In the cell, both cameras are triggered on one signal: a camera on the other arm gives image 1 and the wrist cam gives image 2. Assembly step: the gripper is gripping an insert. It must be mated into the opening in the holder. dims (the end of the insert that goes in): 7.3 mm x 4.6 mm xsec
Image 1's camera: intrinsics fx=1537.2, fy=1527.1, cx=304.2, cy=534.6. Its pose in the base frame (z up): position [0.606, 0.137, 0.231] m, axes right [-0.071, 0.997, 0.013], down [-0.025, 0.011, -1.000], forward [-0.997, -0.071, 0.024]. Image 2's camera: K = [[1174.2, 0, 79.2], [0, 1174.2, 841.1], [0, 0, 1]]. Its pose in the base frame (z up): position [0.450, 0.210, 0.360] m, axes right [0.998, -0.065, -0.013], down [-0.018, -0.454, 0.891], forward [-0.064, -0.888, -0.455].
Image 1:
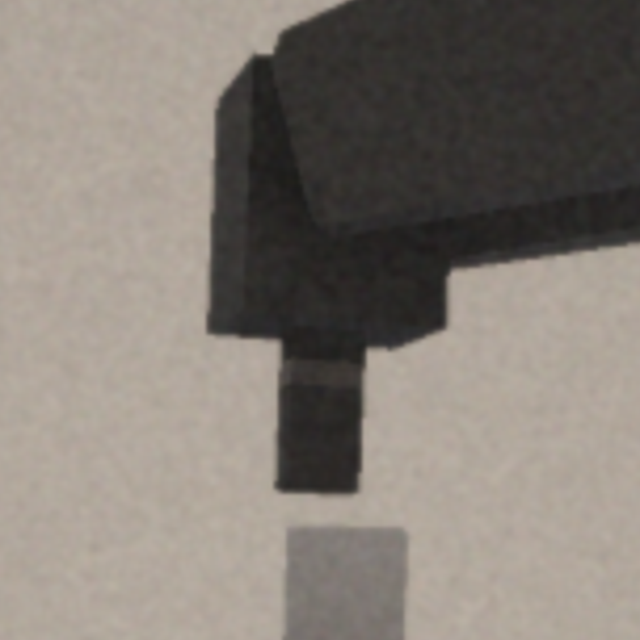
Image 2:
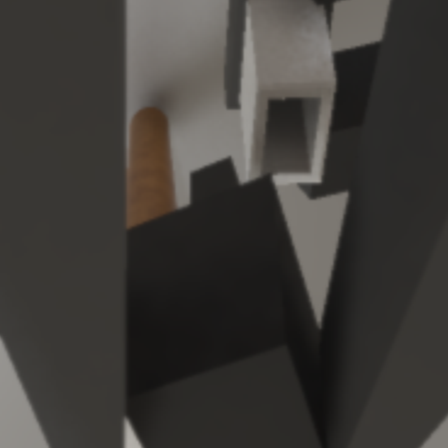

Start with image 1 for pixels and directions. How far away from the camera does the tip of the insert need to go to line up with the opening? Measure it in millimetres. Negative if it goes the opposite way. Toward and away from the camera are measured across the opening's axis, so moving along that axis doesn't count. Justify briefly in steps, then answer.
Image 1: tip at [316, 493], opening at [349, 527]
Image 2: tip at [220, 192], opening at [290, 137]
Let g be the gap along the axis, d the offset away from image 1's camera, and s the offset to the right in image 1
s ≈ -3.2 mm
In image 1 it looks 3.2 mm out along the axis: 1.0 g - 0.03 d = 3.2
In image 2 it looks -8.0 mm across the axis (right is positive): -0.99 d + 0.15 s = -8.0
Solving: g = 3.4 mm, d = 7.6 mm
Answer: -7.6

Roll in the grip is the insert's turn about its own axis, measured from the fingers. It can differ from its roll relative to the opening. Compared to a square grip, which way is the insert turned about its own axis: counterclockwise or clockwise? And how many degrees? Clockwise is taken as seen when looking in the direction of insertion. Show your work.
Across its tip, its midline runs from [280, 491] to [352, 495]
Square in the fingers, that would run from [279, 491] to [354, 494]
So it's rolled about 22° counterclockwise
Answer: Counterclockwise, 22 degrees

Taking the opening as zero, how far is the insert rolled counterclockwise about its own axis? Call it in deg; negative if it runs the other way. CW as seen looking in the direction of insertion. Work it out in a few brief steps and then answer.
Across its tip, its midline runs from [280, 491] to [352, 495]
Matched to the opening, that would run from [279, 491] to [354, 494]
So it's rolled about 22° counterclockwise
Answer: 22

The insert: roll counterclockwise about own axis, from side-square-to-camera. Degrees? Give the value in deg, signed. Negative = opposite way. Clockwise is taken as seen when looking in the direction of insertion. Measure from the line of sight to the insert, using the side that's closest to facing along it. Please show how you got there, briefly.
Across its tip, its midline runs from [280, 491] to [352, 495]
Square to the camera, that would run from [279, 491] to [354, 494]
So it's rolled about 17° counterclockwise
Answer: 17

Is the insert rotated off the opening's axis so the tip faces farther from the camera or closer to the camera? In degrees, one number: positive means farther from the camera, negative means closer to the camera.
-1

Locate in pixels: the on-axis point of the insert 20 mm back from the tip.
[324, 289]

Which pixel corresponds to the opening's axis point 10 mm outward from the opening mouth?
[353, 419]

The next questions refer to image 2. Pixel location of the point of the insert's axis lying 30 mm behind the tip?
[230, 383]

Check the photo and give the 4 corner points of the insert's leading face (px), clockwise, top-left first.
[189, 170], [230, 153], [251, 214], [211, 229]

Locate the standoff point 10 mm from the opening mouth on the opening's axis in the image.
[297, 195]

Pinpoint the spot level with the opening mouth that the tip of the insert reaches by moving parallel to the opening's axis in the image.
[219, 173]

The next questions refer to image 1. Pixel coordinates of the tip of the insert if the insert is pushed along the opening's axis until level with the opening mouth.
[315, 528]

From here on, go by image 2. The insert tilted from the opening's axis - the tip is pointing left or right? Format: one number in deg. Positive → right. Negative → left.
1
